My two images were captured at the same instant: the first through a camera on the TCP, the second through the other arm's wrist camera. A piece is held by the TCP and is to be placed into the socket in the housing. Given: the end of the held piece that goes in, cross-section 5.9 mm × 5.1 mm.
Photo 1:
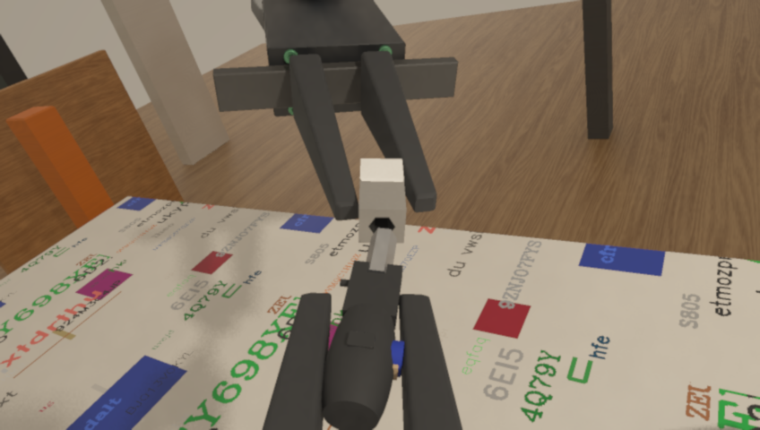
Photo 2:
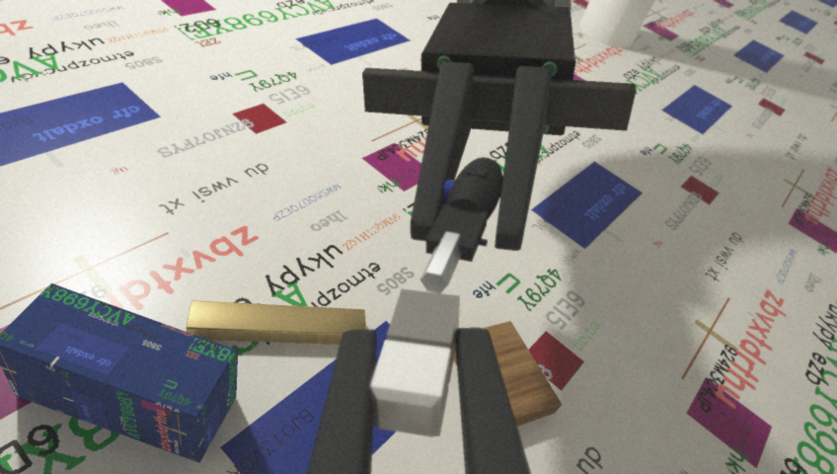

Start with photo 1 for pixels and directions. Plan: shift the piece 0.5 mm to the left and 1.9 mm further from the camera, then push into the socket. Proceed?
No. Swing the piece's back end 8 degrees to the right, pivoting on its tip. Then make that move, and guide it straight in.
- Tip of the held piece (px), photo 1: [384, 237]
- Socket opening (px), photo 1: [381, 226]
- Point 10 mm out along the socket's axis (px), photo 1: [382, 254]
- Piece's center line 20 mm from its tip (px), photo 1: [372, 301]
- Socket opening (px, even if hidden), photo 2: [430, 312]
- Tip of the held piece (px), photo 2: [433, 283]
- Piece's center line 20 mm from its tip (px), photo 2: [460, 226]
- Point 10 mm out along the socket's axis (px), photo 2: [438, 278]
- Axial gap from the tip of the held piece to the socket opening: 6.2 mm
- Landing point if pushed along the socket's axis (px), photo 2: [428, 304]
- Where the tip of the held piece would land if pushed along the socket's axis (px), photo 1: [383, 220]
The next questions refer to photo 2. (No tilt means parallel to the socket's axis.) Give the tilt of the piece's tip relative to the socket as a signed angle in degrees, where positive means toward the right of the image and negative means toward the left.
-8°
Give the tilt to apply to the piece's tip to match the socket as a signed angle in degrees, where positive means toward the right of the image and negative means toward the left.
+8°
